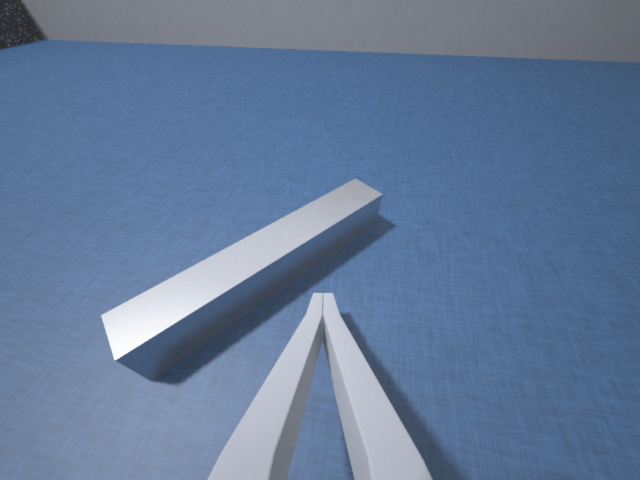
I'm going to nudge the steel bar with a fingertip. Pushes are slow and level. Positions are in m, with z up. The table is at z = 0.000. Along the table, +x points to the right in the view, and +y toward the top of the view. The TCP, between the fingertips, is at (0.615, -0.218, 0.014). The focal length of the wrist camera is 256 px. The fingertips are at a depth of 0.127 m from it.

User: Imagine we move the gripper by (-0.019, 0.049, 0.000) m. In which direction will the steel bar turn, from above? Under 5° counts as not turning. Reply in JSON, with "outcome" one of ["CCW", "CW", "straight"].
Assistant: {"outcome": "CCW"}

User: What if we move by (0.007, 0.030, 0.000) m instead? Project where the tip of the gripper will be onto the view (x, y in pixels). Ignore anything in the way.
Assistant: (334, 257)

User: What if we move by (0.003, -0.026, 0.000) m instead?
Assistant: (329, 359)

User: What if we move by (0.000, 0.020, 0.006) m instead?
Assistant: (321, 265)

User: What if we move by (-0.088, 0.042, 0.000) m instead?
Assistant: (177, 242)

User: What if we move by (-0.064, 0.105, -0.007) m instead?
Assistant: (241, 189)
